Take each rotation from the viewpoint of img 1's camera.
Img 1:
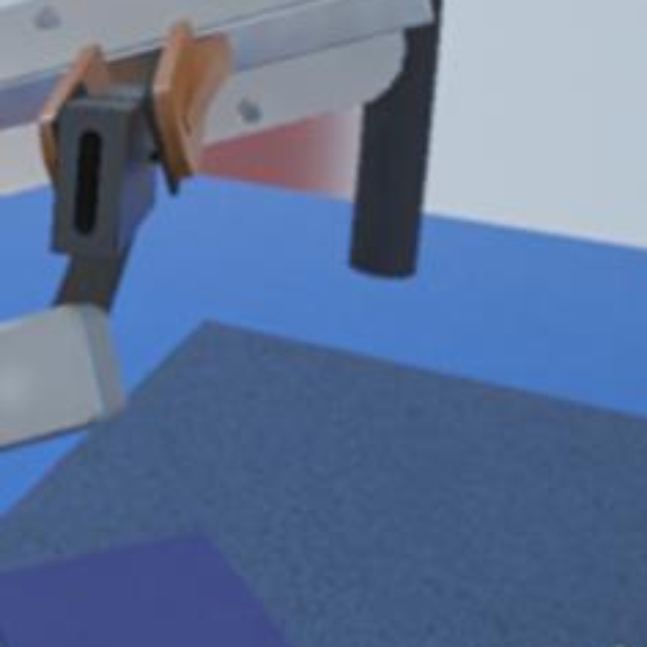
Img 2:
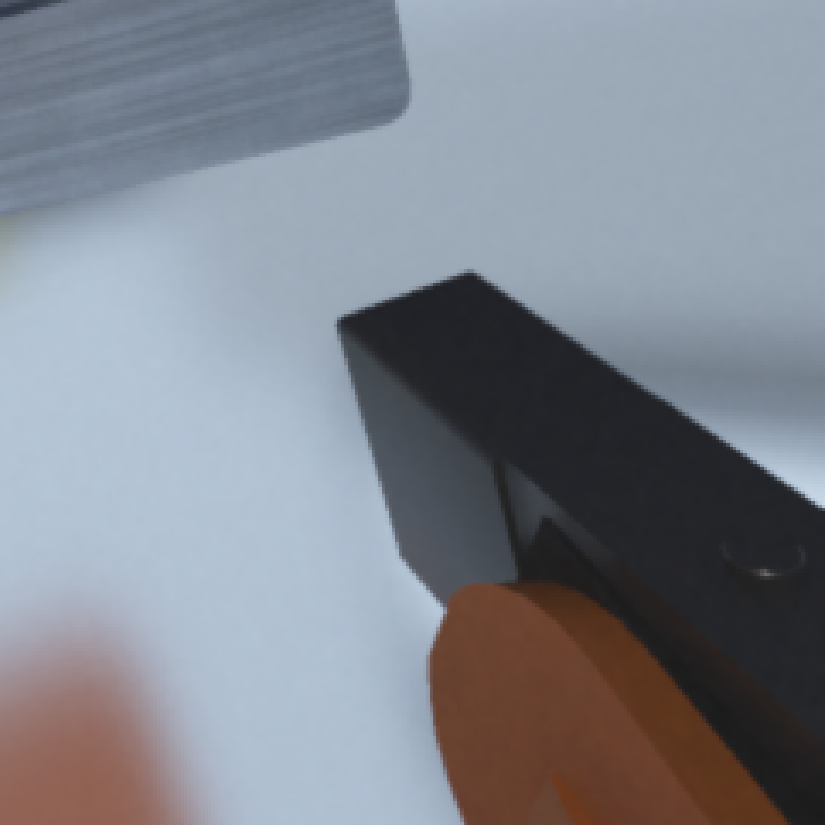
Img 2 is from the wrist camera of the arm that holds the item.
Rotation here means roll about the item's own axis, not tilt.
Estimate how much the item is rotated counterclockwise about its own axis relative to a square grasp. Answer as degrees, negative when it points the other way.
-19
